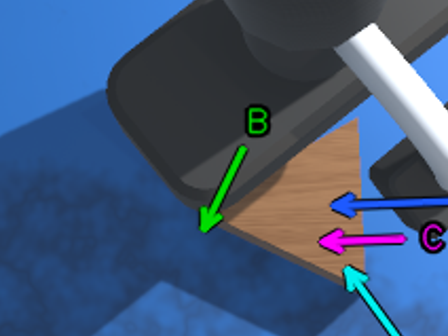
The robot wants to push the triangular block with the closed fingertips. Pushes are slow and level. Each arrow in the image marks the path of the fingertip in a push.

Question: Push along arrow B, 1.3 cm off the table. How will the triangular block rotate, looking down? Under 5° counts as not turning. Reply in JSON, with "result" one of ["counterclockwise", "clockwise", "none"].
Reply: {"result": "counterclockwise"}

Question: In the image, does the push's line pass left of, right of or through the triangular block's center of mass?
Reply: Left of it

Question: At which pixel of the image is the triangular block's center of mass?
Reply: (306, 209)

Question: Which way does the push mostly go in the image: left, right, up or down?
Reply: down

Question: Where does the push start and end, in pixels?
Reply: From (242, 148) to (204, 228)
